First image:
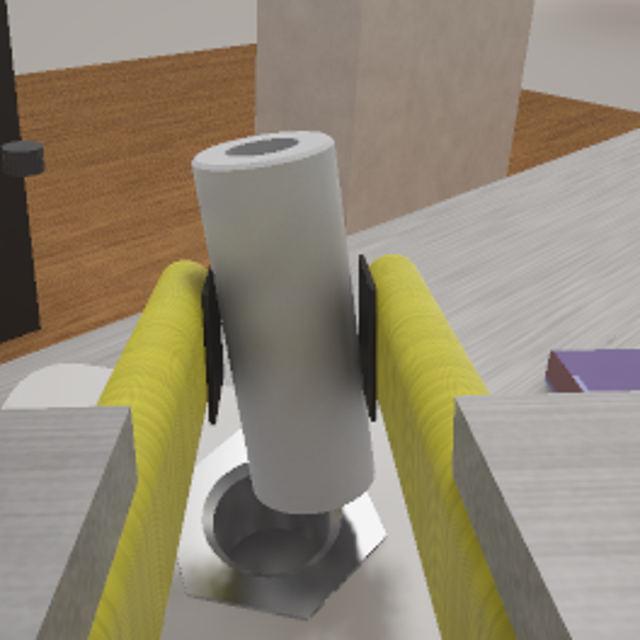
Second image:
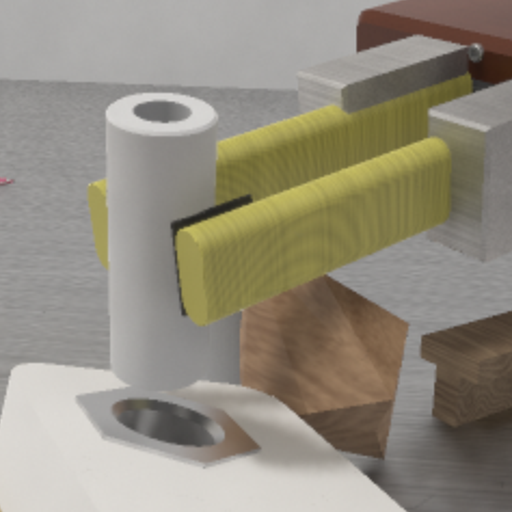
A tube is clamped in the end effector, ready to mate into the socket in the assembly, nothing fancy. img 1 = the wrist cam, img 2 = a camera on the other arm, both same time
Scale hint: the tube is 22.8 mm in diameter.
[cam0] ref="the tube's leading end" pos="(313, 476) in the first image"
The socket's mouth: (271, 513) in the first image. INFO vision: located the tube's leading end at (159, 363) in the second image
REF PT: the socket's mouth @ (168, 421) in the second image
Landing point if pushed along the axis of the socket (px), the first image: (313, 511)
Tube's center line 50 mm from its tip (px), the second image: (161, 165)
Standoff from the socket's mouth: 0.0113 m
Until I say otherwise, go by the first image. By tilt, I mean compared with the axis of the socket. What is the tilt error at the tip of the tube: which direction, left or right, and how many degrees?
Right, 6.5°
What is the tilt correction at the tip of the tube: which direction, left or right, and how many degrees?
Left, 6.5°
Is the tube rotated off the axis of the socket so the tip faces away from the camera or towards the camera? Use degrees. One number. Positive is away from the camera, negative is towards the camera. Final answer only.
-20.5
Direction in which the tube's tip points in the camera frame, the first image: [0.15, 0.92, 0.37]
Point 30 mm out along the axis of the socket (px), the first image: (264, 413)
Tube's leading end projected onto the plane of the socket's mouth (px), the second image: (148, 407)
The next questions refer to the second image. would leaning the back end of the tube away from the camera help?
yes
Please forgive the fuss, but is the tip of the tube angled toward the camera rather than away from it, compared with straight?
No
